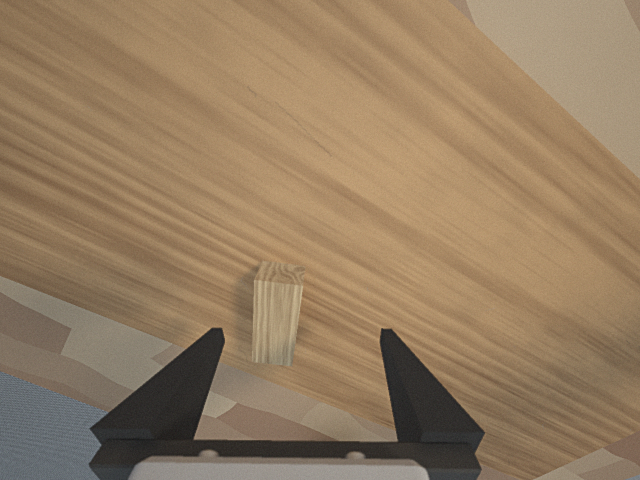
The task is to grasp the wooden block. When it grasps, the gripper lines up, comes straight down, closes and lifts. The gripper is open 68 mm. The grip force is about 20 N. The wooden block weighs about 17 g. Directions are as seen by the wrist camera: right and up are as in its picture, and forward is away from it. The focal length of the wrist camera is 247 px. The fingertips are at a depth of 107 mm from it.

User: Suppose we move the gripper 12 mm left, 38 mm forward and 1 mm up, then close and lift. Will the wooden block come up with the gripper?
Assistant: Yes.
